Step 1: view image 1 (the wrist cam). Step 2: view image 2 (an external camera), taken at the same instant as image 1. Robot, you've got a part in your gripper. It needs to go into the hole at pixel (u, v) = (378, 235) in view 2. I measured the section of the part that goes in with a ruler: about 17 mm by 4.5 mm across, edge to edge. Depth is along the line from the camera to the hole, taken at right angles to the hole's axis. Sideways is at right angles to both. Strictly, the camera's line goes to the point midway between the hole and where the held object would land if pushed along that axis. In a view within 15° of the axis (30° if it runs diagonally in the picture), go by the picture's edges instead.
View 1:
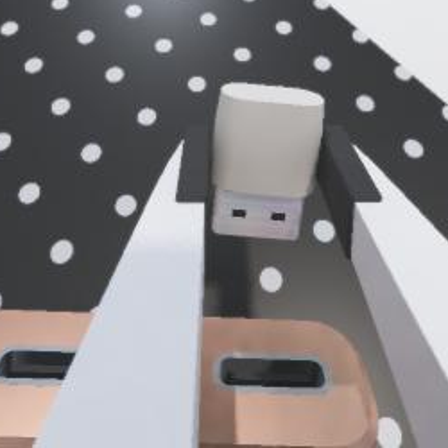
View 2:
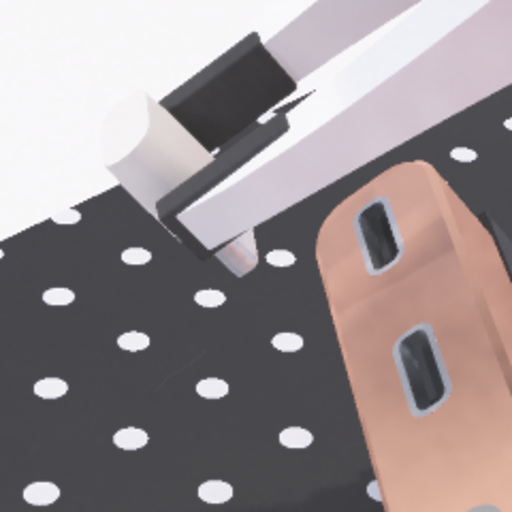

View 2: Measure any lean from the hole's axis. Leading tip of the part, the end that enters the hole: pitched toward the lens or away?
Toward the lens
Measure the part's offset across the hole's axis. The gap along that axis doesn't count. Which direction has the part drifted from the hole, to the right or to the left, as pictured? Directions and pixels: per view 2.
It has drifted to the left.
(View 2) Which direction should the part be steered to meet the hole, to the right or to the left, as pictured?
It should be steered to the right.
